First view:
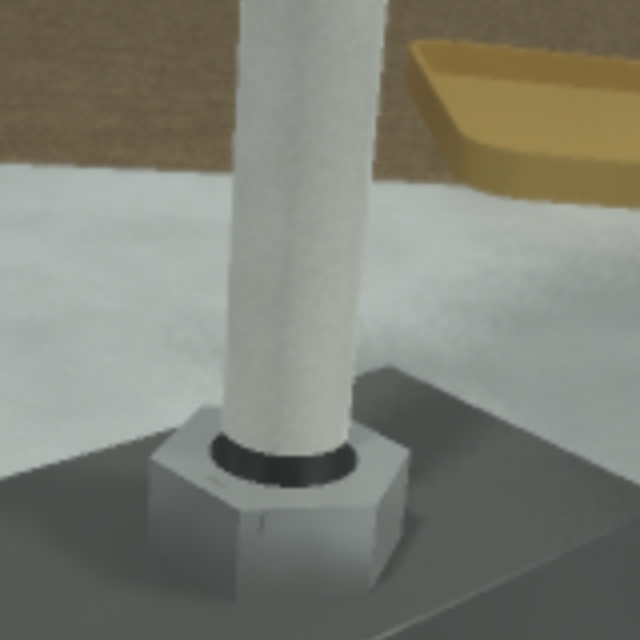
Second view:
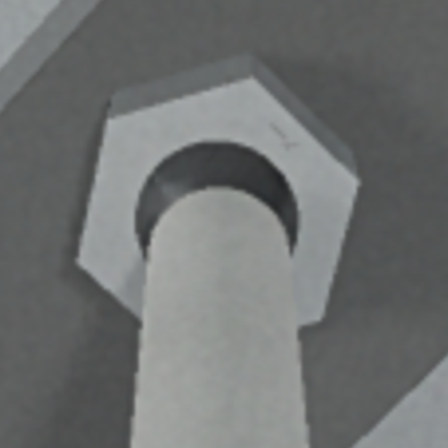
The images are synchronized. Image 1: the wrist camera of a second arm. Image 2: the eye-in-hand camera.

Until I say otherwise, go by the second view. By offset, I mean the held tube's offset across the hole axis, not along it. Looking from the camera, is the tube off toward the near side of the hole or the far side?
Far side
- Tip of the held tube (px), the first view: [285, 428]
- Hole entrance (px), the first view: [284, 453]
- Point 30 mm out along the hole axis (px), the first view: [305, 139]
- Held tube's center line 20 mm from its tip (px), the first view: [299, 227]
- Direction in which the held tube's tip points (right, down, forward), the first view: [-0.14, 0.87, 0.48]
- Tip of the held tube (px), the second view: [219, 258]
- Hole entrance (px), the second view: [217, 222]
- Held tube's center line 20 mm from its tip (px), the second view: [219, 335]
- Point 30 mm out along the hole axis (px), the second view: [217, 338]
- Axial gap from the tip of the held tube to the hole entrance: 1 mm
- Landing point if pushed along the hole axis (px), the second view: [219, 253]
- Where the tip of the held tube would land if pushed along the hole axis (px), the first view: [284, 441]
